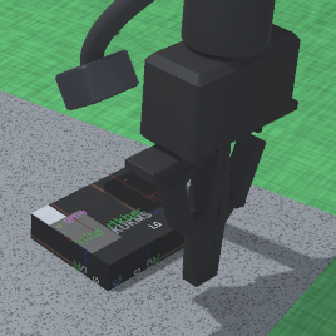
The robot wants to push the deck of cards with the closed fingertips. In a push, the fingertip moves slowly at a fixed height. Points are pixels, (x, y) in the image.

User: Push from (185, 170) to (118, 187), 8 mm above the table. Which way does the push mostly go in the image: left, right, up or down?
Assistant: left

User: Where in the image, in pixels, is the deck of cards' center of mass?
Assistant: (125, 221)

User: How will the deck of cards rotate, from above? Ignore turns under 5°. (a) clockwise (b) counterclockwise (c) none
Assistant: b
